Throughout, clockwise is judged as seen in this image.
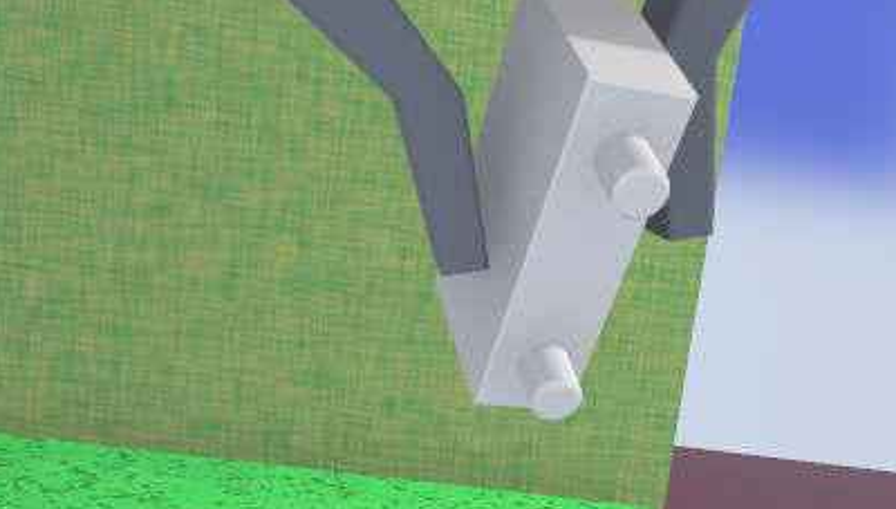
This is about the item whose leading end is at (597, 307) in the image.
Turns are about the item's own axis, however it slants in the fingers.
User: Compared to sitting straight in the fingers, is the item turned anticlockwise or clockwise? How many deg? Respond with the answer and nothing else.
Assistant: 21 deg clockwise
